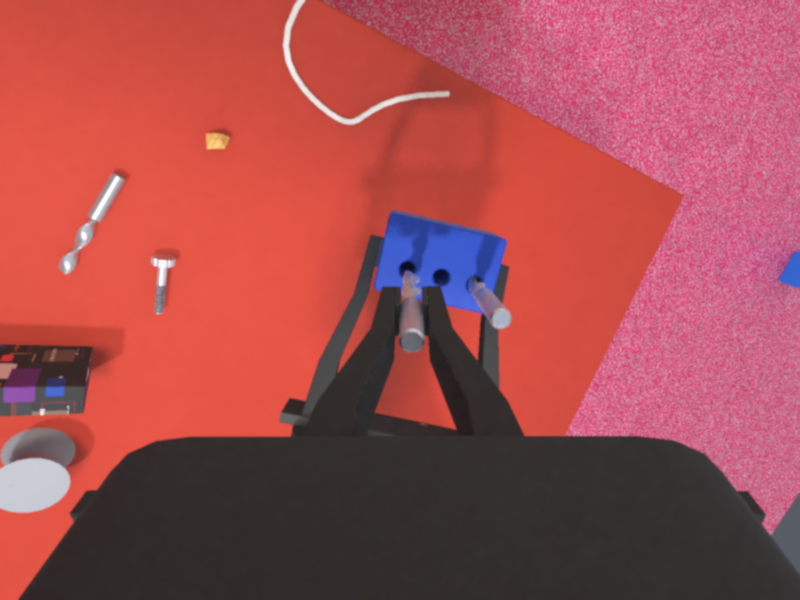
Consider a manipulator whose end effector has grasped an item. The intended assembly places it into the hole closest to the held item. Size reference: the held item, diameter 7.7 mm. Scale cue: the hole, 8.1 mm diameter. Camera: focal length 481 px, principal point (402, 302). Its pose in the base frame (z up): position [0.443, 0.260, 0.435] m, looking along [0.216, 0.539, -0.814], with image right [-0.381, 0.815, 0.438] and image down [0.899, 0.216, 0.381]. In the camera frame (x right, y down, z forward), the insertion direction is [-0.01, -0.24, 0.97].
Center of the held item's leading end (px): (411, 277)
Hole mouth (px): (407, 269)
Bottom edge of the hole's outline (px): (407, 278)
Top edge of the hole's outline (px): (407, 261)
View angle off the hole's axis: 10°
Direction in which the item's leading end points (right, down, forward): [0.02, -0.29, 0.96]
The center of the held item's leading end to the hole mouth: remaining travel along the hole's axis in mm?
Hard to tell from nearly end-on: about 0 to 14 mm. A side view would help.
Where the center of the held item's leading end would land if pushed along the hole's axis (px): (410, 274)
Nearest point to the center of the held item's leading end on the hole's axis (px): (407, 272)
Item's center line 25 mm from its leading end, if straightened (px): (412, 288)
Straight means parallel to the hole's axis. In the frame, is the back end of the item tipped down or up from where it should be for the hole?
down
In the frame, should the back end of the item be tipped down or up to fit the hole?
up
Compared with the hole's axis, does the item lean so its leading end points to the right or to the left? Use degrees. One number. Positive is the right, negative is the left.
1
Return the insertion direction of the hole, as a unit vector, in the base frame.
[0.00, 0.47, -0.88]
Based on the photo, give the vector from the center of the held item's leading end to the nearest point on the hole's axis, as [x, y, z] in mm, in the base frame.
[-1.2, -2.0, -1.1]
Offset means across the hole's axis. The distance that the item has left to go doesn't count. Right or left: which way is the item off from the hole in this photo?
It's off to the right.
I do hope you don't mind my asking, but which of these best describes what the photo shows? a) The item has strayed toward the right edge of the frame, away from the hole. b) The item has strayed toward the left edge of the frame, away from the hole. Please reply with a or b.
a
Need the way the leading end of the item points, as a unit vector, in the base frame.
[-0.06, 0.47, -0.88]
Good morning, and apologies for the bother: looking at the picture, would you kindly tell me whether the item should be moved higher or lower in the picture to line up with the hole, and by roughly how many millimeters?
Higher, by 2.0 mm
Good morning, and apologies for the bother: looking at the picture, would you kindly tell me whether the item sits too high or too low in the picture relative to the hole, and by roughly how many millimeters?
Too low, by 2.0 mm
